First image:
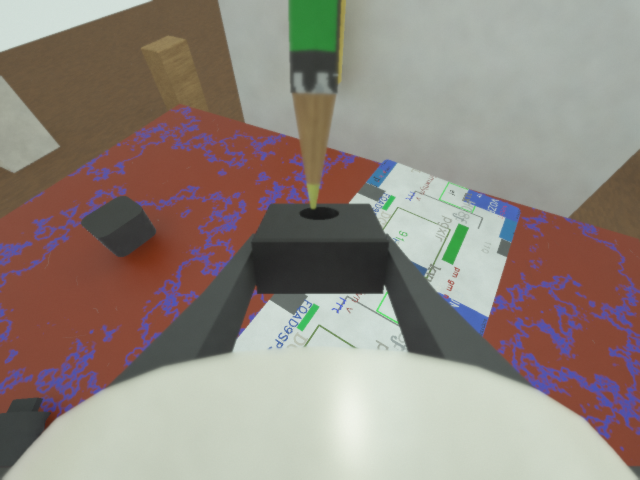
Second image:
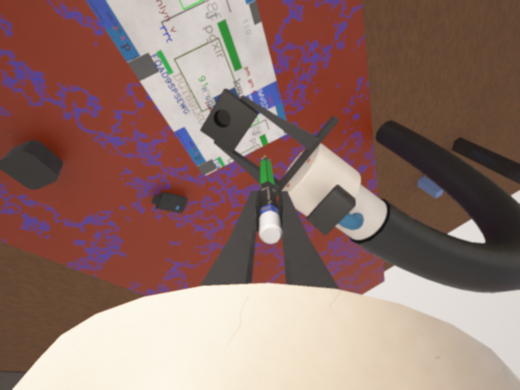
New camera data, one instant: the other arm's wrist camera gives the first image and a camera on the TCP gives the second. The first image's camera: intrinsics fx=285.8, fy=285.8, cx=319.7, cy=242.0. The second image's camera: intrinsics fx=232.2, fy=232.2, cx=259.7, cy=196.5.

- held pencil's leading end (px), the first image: (313, 207)
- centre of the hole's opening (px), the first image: (319, 212)
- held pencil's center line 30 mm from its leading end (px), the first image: (314, 49)
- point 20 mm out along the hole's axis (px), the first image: (318, 164)
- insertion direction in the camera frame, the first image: [0.00, 0.90, 0.44]
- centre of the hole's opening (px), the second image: (222, 118)
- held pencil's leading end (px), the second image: (264, 155)
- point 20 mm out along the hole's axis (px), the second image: (218, 121)
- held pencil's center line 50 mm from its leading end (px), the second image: (266, 172)
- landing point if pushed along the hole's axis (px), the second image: (264, 150)
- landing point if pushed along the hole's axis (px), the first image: (314, 282)
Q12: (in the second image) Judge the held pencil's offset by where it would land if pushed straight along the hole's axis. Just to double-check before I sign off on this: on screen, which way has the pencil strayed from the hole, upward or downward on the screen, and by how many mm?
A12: Downward, 31.5 mm
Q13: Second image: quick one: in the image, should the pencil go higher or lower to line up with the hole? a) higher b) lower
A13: a
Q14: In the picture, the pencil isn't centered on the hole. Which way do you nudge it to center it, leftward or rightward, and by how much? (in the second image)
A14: Leftward, 42.4 mm
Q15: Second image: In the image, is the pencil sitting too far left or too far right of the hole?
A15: Right
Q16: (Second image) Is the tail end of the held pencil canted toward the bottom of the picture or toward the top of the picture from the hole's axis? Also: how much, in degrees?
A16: 0 deg
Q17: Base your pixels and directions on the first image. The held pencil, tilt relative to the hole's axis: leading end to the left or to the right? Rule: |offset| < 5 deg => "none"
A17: none
